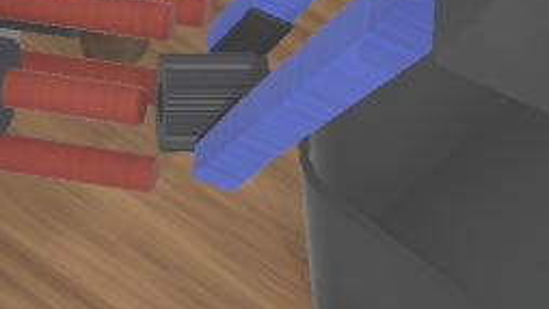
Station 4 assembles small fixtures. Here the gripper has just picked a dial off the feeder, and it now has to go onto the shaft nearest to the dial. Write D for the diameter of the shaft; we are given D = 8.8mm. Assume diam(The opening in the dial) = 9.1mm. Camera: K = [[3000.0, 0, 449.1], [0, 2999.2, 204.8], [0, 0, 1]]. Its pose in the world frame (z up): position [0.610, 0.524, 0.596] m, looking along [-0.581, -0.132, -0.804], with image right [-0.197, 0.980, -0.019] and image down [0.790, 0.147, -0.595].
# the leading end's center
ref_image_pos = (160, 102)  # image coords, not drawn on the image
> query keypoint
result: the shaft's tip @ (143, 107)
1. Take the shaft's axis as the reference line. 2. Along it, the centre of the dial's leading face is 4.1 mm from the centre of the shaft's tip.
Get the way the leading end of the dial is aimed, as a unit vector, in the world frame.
[0.32, -0.93, 0.19]
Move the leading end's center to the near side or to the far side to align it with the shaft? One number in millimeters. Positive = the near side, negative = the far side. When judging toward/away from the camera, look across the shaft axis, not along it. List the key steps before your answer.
Leading end at (160, 102), shaft at (143, 107)
Gap along the axis ≈ 4.1 mm
Pushed straight on, it lands at (142, 100)
Its miss has a component of 2.0 px to the near side
Scale that way ≈ 1.09 px/mm
Offset = 2.0 / 1.09 = 1.8 mm
Final answer: -1.8
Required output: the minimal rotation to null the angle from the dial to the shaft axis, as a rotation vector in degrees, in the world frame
[11, 0, -19]
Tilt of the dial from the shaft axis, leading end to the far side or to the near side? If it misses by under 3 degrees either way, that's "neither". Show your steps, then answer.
If it were straight, the dial would be seen about 77° from end-on
It's seen about 97° from end-on
Its tail end leans 97 - 77 = 20° to the far side, so its leading end points to the near side
Final answer: near side
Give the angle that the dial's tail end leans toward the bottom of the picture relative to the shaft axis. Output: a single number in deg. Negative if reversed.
-8
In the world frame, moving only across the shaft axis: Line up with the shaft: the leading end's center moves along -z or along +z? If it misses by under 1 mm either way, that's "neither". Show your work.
Move toward the bottom of the picture ≈ 1.5 mm, along [0.80, 0.00, -0.60]
Move to the far side ≈ 1.8 mm, along [-0.60, 0.00, -0.80]
z: 1.5 × -0.6 + 1.8 × -0.8 = -2.3 mm
Final answer: -z
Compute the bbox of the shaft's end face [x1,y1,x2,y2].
[138, 90, 147, 124]
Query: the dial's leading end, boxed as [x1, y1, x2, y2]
[155, 56, 166, 148]
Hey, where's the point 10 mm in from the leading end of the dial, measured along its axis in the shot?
(206, 102)
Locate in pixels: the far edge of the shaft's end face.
(147, 107)
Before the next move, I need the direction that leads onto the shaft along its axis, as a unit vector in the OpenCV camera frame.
[-0.98, -0.15, 0.13]
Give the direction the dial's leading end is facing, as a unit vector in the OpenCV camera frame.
[-0.98, 0.01, -0.22]
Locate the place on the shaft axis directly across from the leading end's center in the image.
(161, 110)
